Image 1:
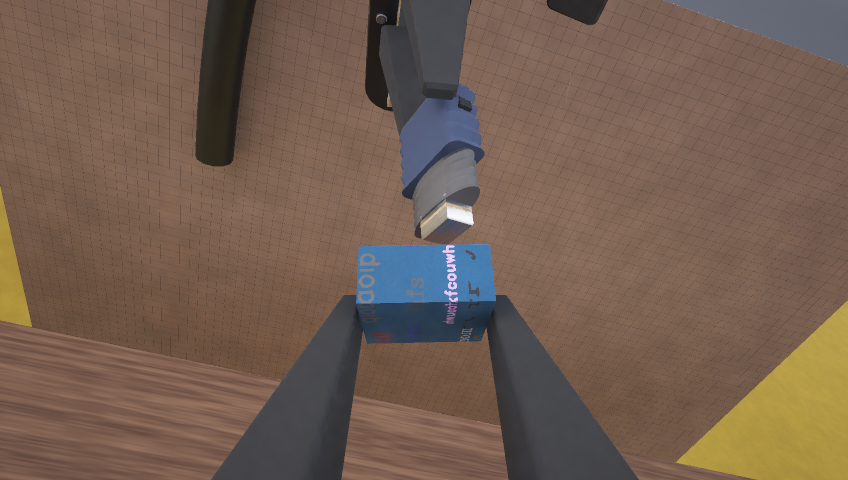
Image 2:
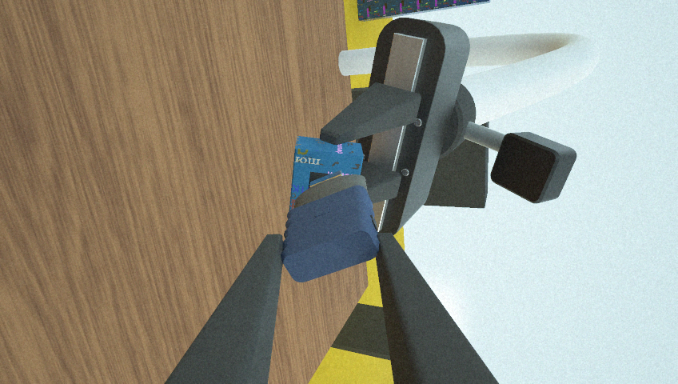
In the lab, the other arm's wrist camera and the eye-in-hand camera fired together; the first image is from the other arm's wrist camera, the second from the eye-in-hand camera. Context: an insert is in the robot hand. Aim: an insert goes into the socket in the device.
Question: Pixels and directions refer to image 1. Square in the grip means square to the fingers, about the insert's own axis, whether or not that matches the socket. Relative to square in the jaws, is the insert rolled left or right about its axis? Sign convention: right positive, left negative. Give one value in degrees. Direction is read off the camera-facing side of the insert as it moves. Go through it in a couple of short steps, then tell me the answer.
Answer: Across its tip, its midline runs from (434, 229) to (459, 235)
Square in the fingers, that would run from (432, 232) to (461, 233)
So it's rolled about 23° right
Answer: 23

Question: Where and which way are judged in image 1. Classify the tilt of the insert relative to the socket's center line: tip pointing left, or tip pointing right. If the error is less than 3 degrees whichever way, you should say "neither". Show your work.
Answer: Tip at (447, 232)
30 mm back along its center line: (439, 153)
If it were straight, that would be at (442, 153)
The difference has a component of 3.2 px left
At about 3.08 px/mm, that's 3.2 / 3.08 = 1.0 mm
Its rear end leans asin(1.0 / 30) = 2° that way, so its tip points right
Answer: neither

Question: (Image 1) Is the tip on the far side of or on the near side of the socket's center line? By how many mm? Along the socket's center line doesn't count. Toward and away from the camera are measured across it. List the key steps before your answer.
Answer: Image 1: tip at (447, 232), socket at (429, 270)
Image 2: tip at (329, 184), socket at (325, 183)
Let g be the gap along the axis, d the offset away from image 1's camera, and s the offset to the right in image 1
s ≈ 5.7 mm
In image 1 it looks 10.9 mm out along the axis: 0.9 g - 0.44 d + 0.01 s = 10.9
In image 2 it looks 1.9 mm across the axis (right is positive): -0.98 d + 0.18 s = 1.9
Solving: g = 11.6 mm, d = -0.9 mm
Answer: 0.9 mm to the near side

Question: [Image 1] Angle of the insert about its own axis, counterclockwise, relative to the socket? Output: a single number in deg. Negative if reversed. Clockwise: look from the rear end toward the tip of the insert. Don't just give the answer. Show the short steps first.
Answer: Across its tip, its midline runs from (434, 229) to (459, 235)
Matched to the socket, that would run from (432, 233) to (461, 232)
So it's rolled about 31° counterclockwise
Answer: 31

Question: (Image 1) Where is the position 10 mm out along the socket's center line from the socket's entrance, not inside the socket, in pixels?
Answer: (428, 239)

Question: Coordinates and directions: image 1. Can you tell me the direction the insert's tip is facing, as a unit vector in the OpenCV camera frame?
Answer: [0.06, 0.86, -0.50]

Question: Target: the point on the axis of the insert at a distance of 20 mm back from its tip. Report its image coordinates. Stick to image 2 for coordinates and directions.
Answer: (329, 209)

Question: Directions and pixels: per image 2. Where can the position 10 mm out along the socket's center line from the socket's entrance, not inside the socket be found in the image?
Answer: (325, 193)

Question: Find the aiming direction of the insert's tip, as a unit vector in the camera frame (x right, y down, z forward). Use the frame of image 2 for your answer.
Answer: [-0.03, -0.50, 0.87]

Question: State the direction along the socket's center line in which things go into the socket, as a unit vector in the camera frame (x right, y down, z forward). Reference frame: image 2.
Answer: [-0.03, -0.47, 0.88]

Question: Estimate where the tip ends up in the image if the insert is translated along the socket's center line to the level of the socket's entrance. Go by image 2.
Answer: (329, 172)

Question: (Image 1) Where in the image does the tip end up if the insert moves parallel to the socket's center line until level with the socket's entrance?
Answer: (449, 268)
